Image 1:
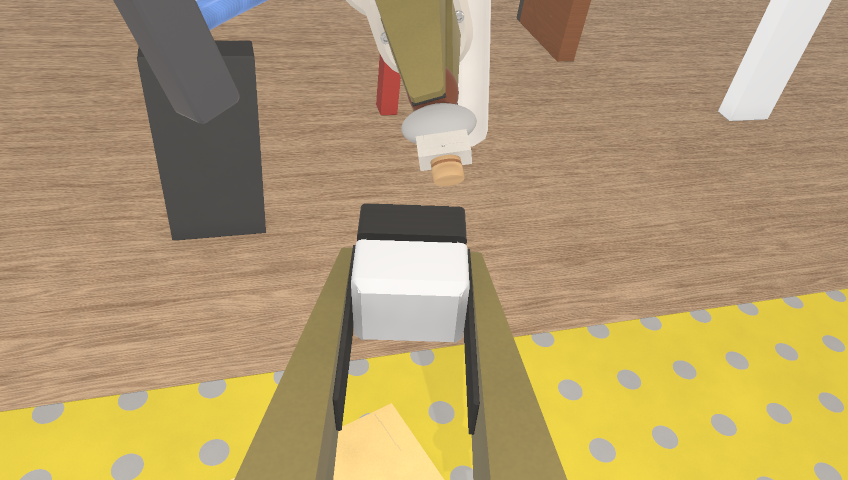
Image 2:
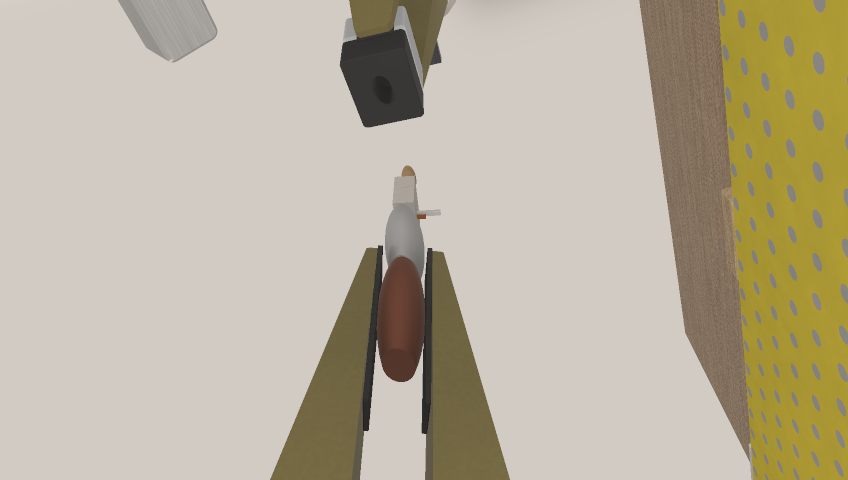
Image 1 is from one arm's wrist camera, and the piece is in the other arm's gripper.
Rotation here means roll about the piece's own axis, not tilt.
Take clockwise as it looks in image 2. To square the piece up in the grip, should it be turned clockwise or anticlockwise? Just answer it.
clockwise
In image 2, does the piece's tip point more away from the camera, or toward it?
away
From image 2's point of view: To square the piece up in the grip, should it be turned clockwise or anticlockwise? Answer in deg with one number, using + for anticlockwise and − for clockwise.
-8.3
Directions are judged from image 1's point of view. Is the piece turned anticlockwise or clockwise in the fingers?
clockwise
